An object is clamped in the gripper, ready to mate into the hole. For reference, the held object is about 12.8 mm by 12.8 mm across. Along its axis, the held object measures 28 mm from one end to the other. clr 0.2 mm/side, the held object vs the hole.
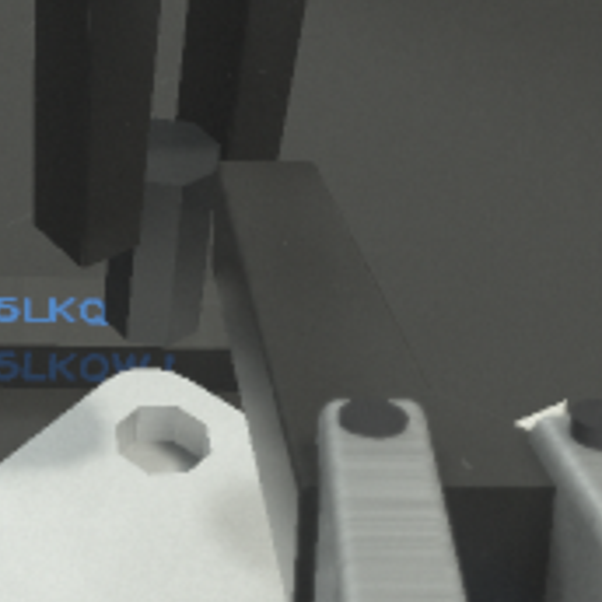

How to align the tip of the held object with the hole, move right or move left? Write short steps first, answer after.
Tip at [152, 311], hole at [162, 439]
Gap along the axis ≈ 21.7 mm
Pushed straight in, it lands at [141, 425]
Its miss has a component of 23.1 px left
Scale that way ≈ 7.07 px/mm
Offset = 23.1 / 7.07 = 3.3 mm
So: Right
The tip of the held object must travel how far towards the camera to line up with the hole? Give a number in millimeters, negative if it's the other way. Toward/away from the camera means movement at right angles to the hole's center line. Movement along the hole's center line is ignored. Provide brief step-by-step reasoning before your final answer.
Tip at [152, 311], hole at [162, 439]
Gap along the axis ≈ 21.7 mm
Pushed straight in, it lands at [141, 425]
Its miss has a component of 11.0 px away from the camera
Scale that way ≈ 5.02 px/mm
Offset = 11.0 / 5.02 = 2.2 mm
So: 2.2
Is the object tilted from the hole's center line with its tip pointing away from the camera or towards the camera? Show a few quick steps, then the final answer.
If it were straight, the object would be seen about 49° from end-on
It's seen about 46° from end-on
Its top leans 49 - 46 = 3° towards the camera, so its tip points away from the camera
So: Away
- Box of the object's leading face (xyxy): [103, 277, 200, 346]
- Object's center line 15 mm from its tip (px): [160, 228]
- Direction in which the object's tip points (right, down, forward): [-0.03, 0.77, 0.64]
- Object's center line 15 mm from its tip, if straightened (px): [160, 225]
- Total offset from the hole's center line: 3.9 mm
